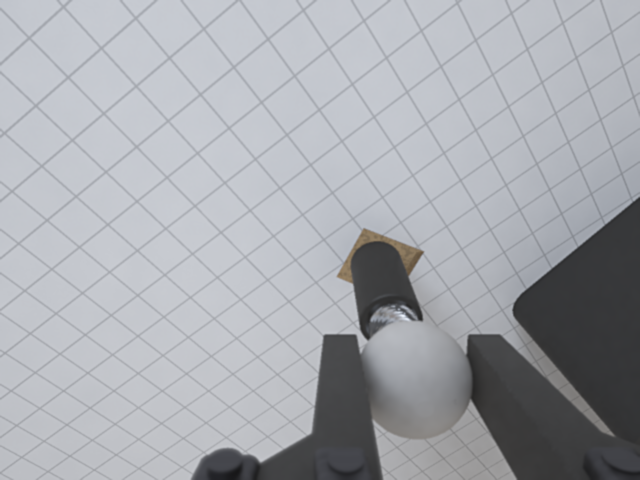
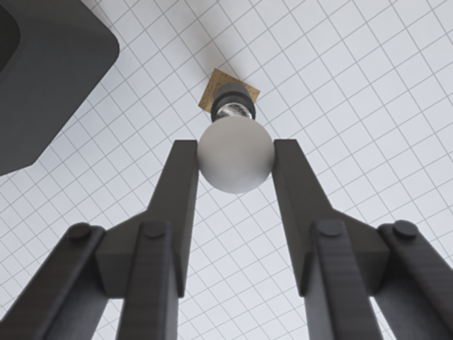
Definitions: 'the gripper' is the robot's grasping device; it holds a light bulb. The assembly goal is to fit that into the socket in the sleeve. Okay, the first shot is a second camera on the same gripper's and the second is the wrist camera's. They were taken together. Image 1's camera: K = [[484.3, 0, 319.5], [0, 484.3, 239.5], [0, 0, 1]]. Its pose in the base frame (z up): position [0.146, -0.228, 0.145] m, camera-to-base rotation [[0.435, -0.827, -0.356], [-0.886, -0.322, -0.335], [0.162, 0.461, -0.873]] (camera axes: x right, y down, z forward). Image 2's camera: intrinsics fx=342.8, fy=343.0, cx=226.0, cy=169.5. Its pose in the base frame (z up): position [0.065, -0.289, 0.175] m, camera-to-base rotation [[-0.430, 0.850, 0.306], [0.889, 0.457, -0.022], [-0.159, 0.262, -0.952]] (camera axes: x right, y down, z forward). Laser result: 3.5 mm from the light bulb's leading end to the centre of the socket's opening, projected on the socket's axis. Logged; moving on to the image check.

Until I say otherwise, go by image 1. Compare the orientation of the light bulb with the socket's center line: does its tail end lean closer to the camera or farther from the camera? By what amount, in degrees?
closer, 11°
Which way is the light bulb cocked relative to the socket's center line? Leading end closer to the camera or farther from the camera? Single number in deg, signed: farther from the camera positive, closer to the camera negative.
11
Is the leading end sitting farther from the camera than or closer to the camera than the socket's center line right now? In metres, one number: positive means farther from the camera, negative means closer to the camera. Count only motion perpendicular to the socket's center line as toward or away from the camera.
-0.001
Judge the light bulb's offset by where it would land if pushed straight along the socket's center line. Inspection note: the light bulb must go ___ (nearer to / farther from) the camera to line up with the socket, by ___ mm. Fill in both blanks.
Farther from, 1 mm
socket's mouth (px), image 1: (391, 322)
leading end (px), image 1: (393, 326)
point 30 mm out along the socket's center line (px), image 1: (410, 395)
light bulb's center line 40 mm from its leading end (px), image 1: (423, 404)
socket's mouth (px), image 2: (233, 114)
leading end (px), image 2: (233, 118)
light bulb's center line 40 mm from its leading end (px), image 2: (236, 172)
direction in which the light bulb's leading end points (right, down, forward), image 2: [-0.01, -0.52, 0.86]
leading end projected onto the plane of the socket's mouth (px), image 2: (233, 117)
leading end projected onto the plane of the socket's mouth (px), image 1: (391, 319)
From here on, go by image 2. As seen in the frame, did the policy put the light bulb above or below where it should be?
Below
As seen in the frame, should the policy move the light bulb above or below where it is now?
Above
